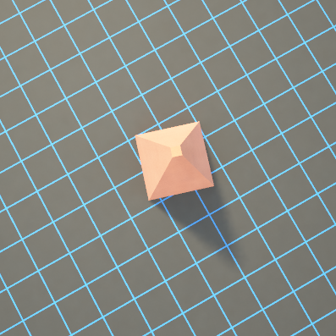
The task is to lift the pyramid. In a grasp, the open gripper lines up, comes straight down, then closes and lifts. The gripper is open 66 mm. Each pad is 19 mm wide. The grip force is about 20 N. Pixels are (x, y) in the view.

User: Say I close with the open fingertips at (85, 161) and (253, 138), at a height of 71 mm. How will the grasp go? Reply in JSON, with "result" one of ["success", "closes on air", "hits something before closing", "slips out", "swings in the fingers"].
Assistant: {"result": "closes on air"}
